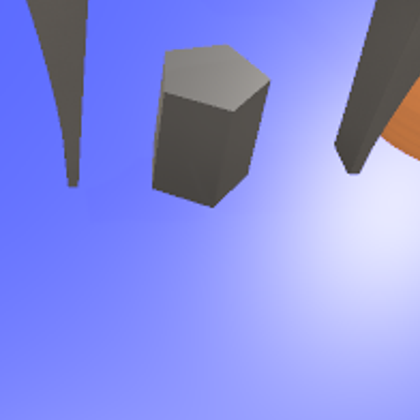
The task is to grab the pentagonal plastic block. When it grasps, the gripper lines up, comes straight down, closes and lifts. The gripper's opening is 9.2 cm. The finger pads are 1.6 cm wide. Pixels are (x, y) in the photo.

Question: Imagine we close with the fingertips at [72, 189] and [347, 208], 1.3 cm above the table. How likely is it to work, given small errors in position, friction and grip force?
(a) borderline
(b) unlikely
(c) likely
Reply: b
